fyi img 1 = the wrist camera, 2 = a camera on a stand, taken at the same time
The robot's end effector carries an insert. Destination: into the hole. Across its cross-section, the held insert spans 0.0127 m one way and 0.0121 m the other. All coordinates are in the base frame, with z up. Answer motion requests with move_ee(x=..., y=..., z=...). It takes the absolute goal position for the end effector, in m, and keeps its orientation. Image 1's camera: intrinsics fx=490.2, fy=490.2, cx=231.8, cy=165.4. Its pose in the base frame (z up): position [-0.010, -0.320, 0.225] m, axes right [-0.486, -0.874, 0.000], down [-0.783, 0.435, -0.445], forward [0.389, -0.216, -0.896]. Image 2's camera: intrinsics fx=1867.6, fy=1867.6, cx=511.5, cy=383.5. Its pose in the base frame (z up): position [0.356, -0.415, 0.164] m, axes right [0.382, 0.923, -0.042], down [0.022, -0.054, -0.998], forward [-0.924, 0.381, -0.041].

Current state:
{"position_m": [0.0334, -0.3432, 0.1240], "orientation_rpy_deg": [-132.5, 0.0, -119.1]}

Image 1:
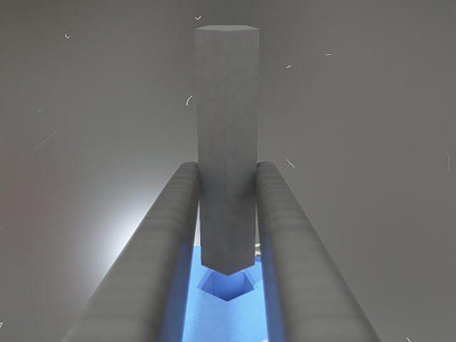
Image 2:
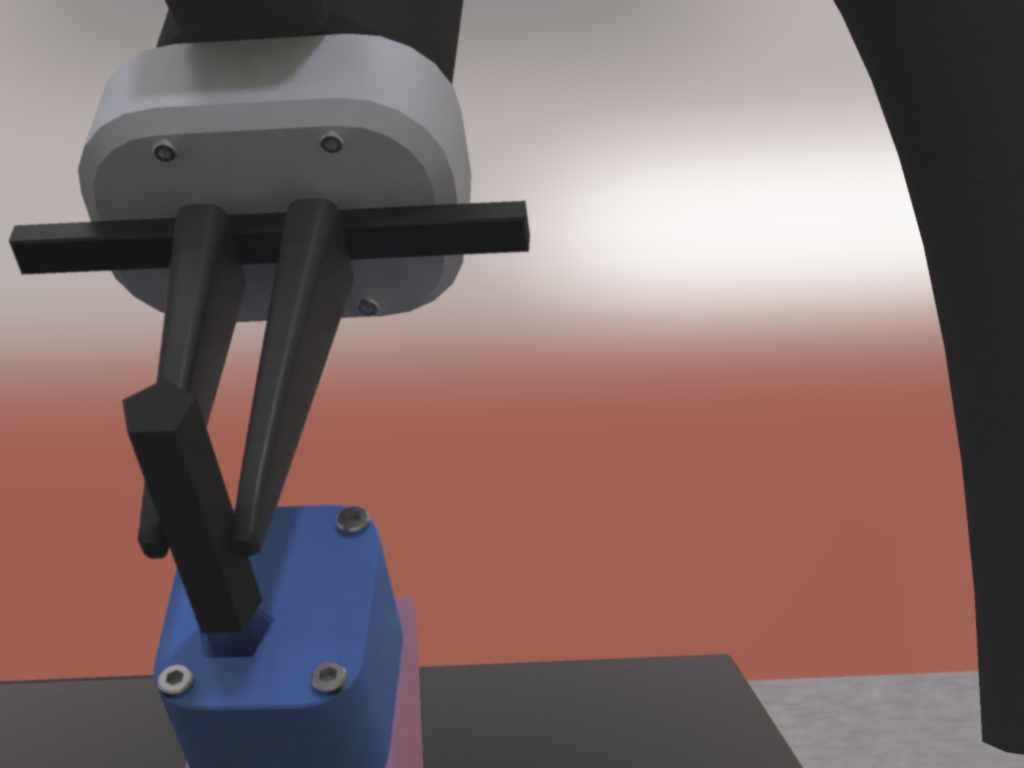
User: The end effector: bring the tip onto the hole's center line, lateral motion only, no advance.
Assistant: move_ee(x=0.0335, y=-0.3432, z=0.1239)
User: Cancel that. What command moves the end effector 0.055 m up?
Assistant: move_ee(x=0.0334, y=-0.3432, z=0.1790)
